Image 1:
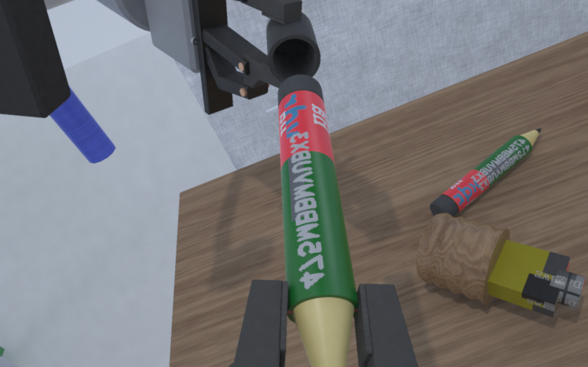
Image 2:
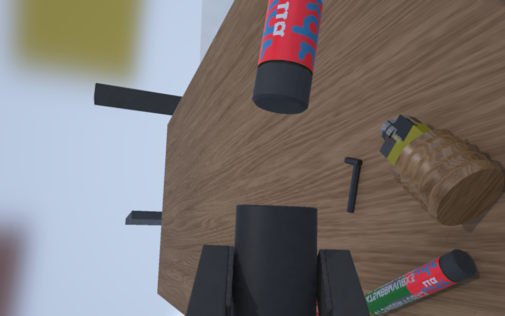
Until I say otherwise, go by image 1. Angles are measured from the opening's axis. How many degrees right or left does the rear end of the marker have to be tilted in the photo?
2.2° right.

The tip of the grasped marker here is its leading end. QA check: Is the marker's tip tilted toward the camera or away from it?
The tip is tilted 6.9° toward the camera.

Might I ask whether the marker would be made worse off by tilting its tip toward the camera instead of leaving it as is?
Yes

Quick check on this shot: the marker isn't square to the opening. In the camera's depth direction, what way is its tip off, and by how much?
Toward the camera, 6.9°
